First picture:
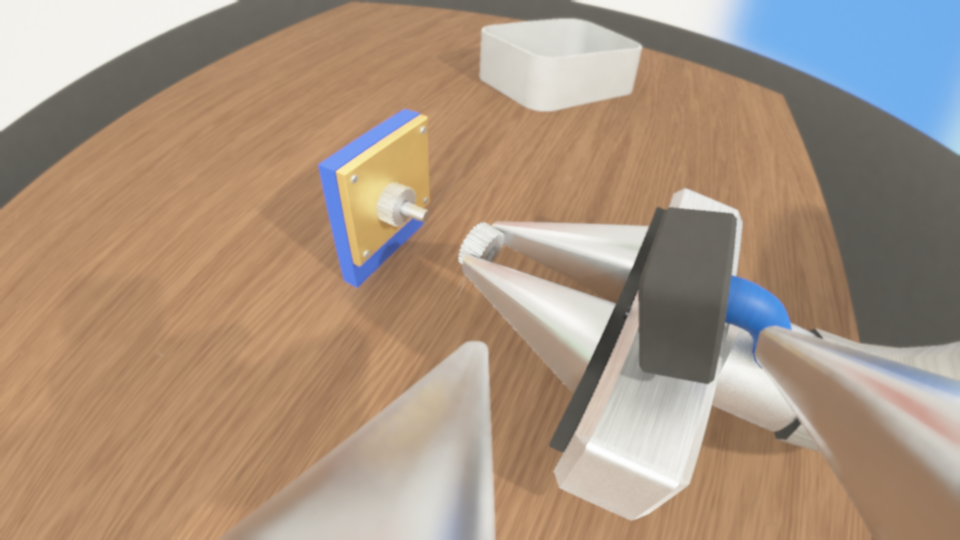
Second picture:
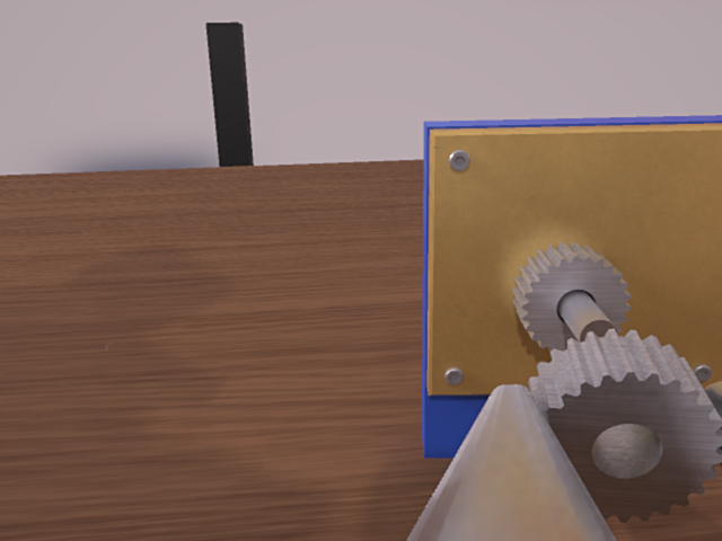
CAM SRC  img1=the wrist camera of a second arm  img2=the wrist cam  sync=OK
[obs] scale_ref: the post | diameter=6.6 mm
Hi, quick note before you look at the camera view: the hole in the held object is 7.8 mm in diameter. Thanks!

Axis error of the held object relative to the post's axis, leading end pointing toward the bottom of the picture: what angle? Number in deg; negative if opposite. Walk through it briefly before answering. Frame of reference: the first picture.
Leading end at (473, 242)
10 mm back along its center line: (490, 254)
If it were straight, that would be at (492, 251)
The difference has a component of 3.1 px toward the bottom of the picture
At about 2.25 px/mm, that's 3.1 / 2.25 = 1.4 mm
Its rear end leans asin(1.4 / 10) = 8° that way, so its leading end points toward the top of the picture
Answer: -8
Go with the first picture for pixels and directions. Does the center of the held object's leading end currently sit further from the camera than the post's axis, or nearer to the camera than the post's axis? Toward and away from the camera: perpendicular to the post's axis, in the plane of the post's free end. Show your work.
The first picture: leading end at (473, 242), post at (426, 216)
The second picture: leading end at (609, 402), post at (598, 336)
Let g be the gap along the axis, d the offset away from the first picture's camera, and s the offset downward in the first picture
s ≈ 2.8 mm
In the first picture it looks 24.1 mm out along the axis: 0.89 g + 0.46 d = 24.1
In the second picture it looks 7.4 mm out along the axis: 0.5 g + 0.86 d + 0.09 s = 7.4
Solving: g = 32.6 mm, d = -10.6 mm
Answer: Nearer
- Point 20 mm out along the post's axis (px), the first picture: (460, 230)
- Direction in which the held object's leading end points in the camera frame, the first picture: [-0.79, -0.51, 0.34]
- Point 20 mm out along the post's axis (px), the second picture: (640, 392)
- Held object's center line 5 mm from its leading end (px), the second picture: (617, 425)
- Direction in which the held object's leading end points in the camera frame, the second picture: [0.13, -0.41, 0.90]
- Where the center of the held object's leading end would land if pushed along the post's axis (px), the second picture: (547, 308)
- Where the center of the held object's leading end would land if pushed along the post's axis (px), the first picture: (414, 218)
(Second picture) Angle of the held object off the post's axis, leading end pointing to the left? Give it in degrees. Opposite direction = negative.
-6
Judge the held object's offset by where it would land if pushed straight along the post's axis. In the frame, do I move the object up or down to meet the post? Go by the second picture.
down
